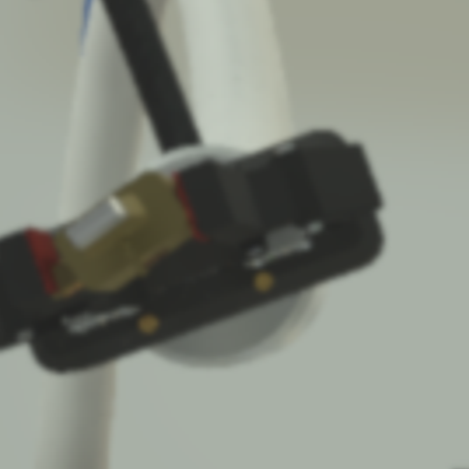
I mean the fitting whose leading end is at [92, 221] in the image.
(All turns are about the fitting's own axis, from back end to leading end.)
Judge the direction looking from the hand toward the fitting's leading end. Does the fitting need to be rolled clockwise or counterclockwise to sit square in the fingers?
counterclockwise
